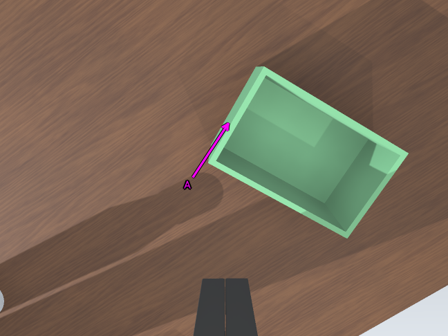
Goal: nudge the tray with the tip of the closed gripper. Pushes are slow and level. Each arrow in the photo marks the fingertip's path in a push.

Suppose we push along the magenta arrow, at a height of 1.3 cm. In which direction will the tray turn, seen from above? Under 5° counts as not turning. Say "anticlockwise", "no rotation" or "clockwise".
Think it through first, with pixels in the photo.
The push goes from [193, 176] to [228, 123].
In the photo, it goes mostly up.
The center of mass is at [297, 147].
The push's line passes left of the center of mass.
Pushing up, left of the center of mass, turns it clockwise.
Answer: clockwise
